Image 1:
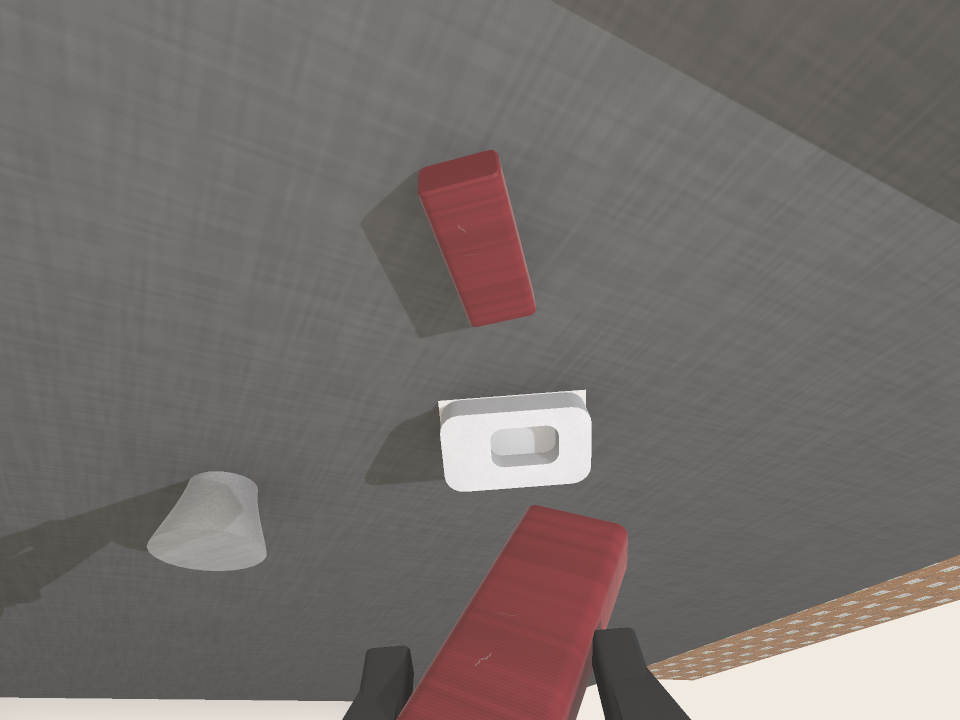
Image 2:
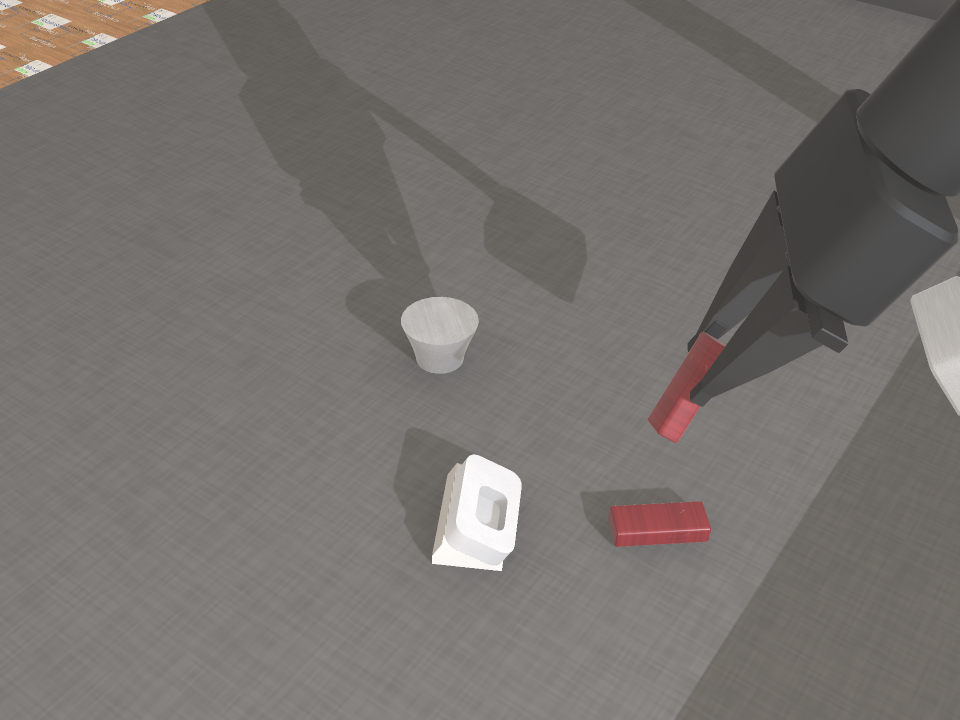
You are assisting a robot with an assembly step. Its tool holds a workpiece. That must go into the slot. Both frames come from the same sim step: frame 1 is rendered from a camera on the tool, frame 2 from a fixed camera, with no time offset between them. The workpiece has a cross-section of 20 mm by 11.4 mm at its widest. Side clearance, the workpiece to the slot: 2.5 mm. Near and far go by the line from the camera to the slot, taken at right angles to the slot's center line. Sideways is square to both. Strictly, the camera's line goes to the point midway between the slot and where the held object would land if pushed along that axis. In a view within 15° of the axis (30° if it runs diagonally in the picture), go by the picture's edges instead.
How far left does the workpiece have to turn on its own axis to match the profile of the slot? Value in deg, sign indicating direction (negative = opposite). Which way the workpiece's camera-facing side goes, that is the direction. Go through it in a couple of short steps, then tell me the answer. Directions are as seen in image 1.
Across its tip, its midline runs from x=531, y=524 to x=624, y=547
Matched to the slot, that would run from x=531, y=524 to x=624, y=547
So it's rolled about 0°
Final answer: 0
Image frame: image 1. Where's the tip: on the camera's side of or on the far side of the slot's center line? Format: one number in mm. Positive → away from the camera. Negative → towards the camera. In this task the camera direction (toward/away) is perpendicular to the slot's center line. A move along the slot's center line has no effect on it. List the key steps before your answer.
Image 1: tip at x=576, y=535, slot at x=524, y=446
Image 2: tip at x=661, y=431, slot at x=491, y=507
Let g be the gap along the axis, d the offset away from image 1's camera, and s the offset to the right in image 1
s ≈ 7.7 mm
In image 1 it looks 18.7 mm out along the axis: 0.54 g + 0.84 d - 0.03 s = 18.7
In image 2 it looks 77.3 mm out along the axis: 0.73 g - 0.38 d - 0.57 s = 77.3
Solving: g = 92.6 mm, d = -37.0 mm
Final answer: -37.0
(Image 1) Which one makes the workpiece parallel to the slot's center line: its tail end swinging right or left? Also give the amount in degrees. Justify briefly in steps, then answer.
Tip at x=576, y=535
30 mm back along its center line: x=518, y=658
If it were straight, that would be at x=614, y=674
The difference has a component of 90.7 px left
At about 6.7 px/mm, that's 90.7 / 6.7 = 13.5 mm
Its tail end leans asin(13.5 / 30) = 27° that way, so its tip points right
Final answer: right, 27°
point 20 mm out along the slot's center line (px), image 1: x=531, y=478
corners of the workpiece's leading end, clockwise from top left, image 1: x=530, y=504, x=625, y=525, x=624, y=568, x=532, y=544
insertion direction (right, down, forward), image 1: [-0.03, -0.40, 0.92]
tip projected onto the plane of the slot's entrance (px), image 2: x=555, y=539
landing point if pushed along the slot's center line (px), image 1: x=525, y=352
